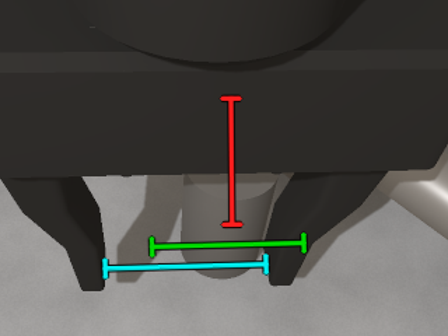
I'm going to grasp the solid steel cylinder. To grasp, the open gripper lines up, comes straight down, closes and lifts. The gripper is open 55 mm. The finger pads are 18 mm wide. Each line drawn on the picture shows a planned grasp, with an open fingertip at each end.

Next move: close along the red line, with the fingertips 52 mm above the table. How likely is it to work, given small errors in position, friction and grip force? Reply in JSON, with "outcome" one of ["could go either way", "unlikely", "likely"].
{"outcome": "unlikely"}
